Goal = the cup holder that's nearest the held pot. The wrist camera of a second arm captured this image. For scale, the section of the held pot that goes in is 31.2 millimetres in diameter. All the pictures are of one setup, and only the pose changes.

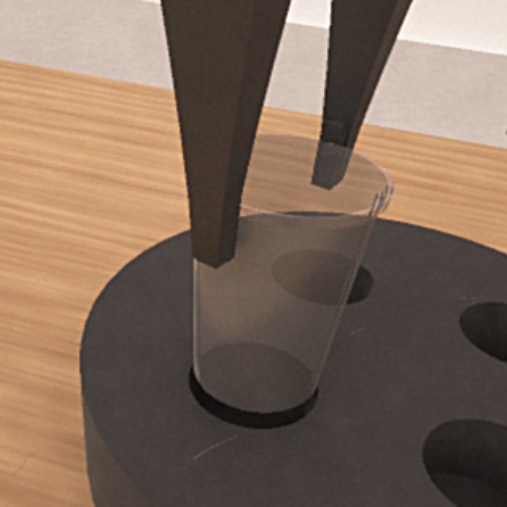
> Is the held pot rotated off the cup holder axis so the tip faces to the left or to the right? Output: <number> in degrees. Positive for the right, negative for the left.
0
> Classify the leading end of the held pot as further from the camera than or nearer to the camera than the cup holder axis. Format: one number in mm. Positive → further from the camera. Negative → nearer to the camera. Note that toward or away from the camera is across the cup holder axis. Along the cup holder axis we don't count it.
0.0
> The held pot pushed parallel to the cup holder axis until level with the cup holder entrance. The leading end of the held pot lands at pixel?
[253, 382]
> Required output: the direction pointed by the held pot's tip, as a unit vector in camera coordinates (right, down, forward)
[-0.07, 0.75, 0.66]
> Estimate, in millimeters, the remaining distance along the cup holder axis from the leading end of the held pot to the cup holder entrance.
4.5 mm

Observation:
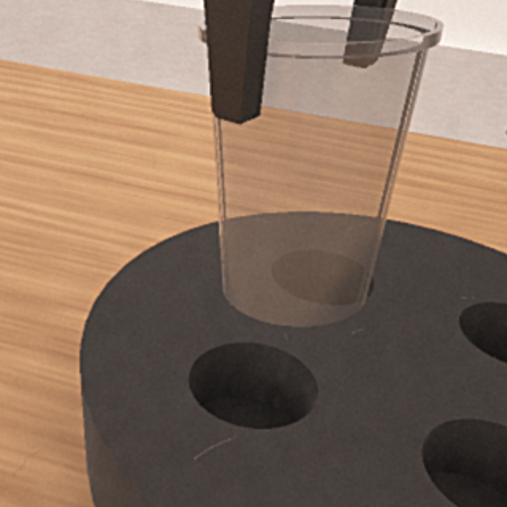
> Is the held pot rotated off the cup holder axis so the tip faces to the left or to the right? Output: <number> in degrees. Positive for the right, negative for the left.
5
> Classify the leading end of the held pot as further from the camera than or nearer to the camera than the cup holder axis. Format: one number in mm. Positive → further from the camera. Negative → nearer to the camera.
-2.4
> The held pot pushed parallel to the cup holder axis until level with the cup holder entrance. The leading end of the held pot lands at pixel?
[273, 392]
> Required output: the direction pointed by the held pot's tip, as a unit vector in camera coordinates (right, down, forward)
[0.01, 0.79, 0.61]
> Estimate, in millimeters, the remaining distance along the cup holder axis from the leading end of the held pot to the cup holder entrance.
31.0 mm

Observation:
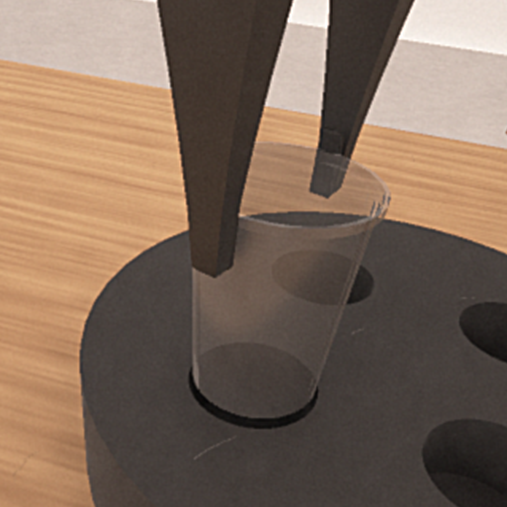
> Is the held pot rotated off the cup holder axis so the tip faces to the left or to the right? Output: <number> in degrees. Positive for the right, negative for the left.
0
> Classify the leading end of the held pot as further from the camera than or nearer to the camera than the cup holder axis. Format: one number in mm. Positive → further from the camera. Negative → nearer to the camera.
0.0
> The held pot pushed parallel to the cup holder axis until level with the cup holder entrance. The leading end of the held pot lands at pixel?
[253, 382]
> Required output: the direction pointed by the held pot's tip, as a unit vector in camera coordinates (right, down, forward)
[-0.07, 0.75, 0.66]
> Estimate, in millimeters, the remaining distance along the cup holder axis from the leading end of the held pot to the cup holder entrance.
2.5 mm

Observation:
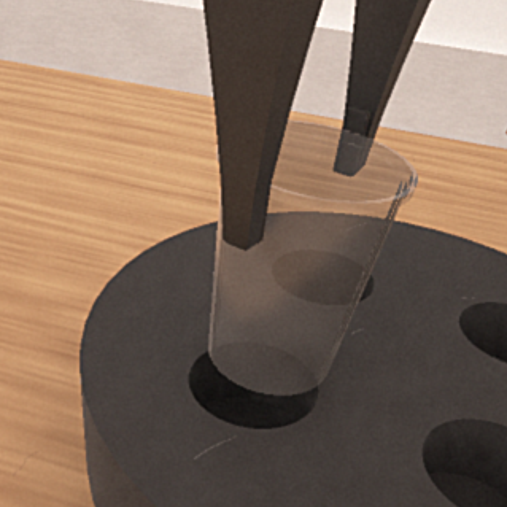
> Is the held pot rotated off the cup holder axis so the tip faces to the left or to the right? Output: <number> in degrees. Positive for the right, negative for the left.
-3
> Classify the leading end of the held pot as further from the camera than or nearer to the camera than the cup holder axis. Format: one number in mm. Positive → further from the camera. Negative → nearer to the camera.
5.3
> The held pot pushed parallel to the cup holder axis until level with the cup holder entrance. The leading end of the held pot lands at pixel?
[265, 371]
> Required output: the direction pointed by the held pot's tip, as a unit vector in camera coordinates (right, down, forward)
[-0.12, 0.75, 0.66]
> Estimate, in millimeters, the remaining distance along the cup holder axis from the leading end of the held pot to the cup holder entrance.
5.9 mm

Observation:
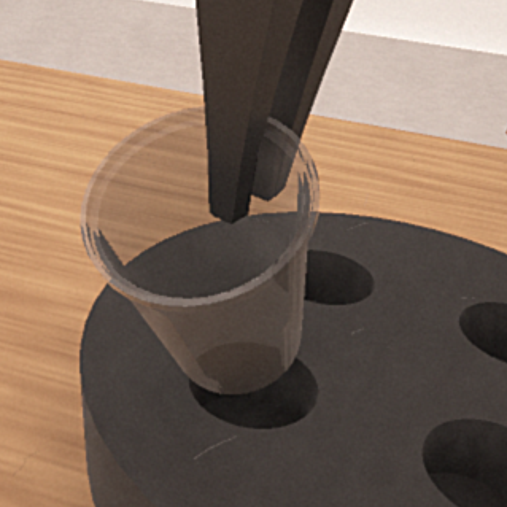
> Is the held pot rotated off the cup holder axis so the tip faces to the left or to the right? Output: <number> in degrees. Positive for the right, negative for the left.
10
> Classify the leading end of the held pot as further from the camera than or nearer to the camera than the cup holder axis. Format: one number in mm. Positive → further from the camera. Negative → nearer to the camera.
0.4
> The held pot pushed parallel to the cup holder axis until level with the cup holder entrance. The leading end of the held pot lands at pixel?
[230, 377]
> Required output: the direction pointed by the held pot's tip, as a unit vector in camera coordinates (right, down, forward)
[0.18, 0.38, 0.91]
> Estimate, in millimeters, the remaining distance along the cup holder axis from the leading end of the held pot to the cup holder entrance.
14.0 mm

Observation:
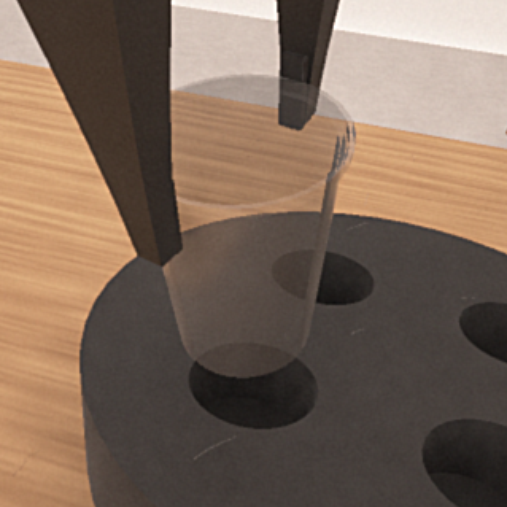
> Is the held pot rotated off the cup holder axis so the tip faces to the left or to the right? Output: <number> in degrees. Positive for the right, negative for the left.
6
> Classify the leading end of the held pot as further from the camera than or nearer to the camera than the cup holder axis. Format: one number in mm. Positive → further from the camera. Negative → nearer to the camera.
2.3
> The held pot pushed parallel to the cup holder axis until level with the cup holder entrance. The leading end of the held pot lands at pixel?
[237, 374]
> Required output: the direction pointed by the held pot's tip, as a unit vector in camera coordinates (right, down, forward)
[0.08, 0.59, 0.80]
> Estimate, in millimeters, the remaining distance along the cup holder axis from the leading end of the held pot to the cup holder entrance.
15.5 mm

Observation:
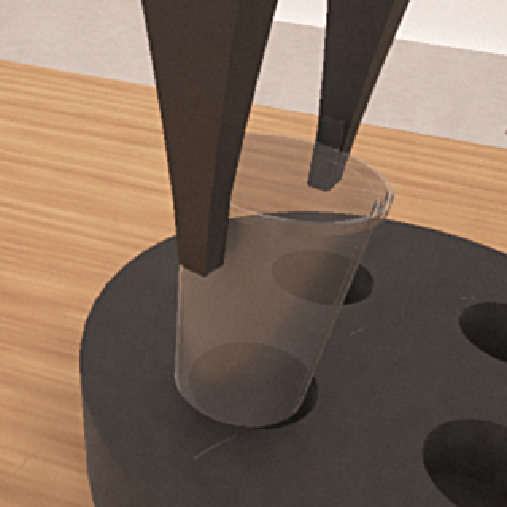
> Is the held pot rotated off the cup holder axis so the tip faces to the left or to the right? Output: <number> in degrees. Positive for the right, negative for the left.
-3
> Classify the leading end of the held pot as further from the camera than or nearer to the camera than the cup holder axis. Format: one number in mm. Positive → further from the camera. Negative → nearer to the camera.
-8.2
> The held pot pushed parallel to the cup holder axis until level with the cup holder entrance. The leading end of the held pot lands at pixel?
[236, 401]
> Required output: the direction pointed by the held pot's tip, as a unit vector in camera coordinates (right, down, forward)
[-0.12, 0.75, 0.65]
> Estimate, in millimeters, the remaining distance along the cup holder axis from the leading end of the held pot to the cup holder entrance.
7.0 mm

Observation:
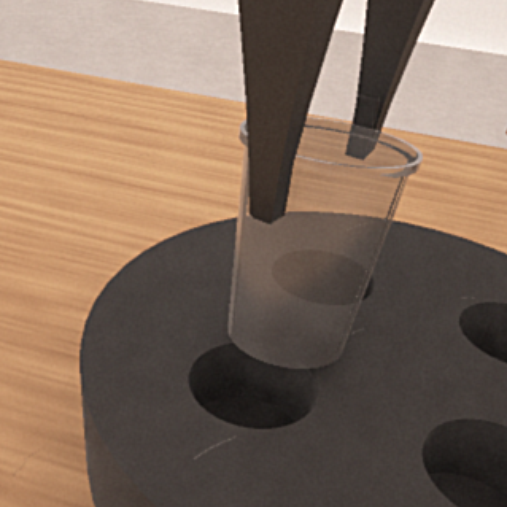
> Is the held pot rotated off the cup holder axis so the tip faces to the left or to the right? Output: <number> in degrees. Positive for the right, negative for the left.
-2
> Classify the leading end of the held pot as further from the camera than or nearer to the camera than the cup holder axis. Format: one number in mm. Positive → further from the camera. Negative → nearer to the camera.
16.0
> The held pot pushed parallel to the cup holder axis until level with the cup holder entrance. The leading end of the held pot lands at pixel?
[282, 349]
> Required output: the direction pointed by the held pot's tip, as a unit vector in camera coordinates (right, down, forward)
[-0.12, 0.81, 0.57]
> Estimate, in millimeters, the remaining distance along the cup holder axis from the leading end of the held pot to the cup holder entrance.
4.6 mm
